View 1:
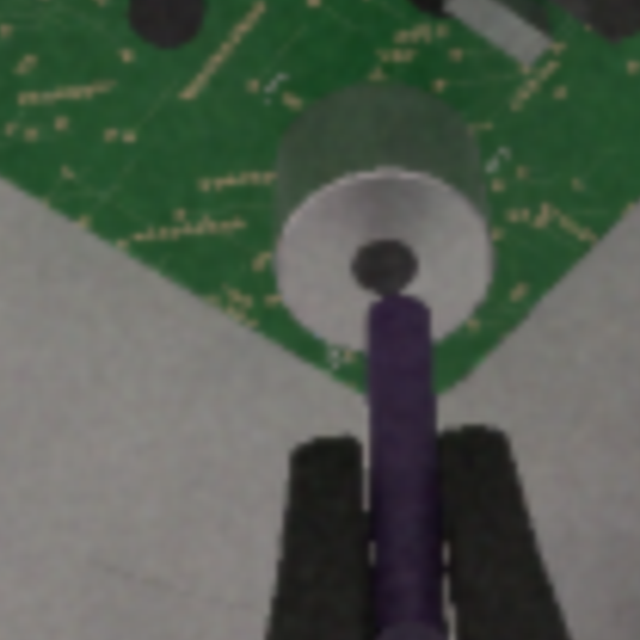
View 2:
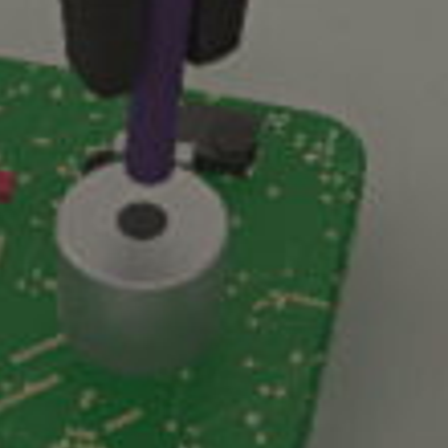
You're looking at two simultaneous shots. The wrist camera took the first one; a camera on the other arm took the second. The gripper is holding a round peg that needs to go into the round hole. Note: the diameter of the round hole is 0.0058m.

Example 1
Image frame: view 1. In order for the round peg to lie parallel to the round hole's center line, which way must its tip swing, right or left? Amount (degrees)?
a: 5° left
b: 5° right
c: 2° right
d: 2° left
d

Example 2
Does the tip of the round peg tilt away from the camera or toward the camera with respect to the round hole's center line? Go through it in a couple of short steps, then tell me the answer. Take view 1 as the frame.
Tip at [398, 316]
30 mm back along its center line: [408, 586]
If it were straight, that would be at [418, 551]
The difference has a component of 35.6 px away from the camera
At about 10.28 px/mm, that's 35.6 / 10.28 = 3.5 mm
Its rear end leans asin(3.5 / 30) = 7° that way, so its tip points toward the camera
So: Toward

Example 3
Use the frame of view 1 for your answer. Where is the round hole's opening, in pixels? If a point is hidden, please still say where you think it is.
[384, 267]

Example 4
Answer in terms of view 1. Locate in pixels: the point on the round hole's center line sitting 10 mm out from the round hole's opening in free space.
[390, 334]

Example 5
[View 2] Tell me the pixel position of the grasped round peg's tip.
[149, 167]

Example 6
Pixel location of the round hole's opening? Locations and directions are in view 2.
[142, 220]

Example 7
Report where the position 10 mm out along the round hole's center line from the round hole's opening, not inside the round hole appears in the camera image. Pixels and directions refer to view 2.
[143, 157]

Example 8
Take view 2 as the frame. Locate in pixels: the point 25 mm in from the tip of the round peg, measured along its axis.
[162, 12]

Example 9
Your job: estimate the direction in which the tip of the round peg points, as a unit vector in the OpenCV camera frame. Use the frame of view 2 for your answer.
[-0.09, 0.48, 0.87]

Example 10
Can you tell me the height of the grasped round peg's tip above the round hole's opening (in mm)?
7.8 mm

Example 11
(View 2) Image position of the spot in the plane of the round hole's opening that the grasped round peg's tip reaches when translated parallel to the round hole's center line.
[147, 216]

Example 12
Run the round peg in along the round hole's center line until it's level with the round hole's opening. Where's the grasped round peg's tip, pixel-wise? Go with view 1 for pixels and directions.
[393, 264]

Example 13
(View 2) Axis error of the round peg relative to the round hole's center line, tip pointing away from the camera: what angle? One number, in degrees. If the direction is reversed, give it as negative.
+7

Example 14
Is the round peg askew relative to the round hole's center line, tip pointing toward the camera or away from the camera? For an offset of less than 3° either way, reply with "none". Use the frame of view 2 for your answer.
Away
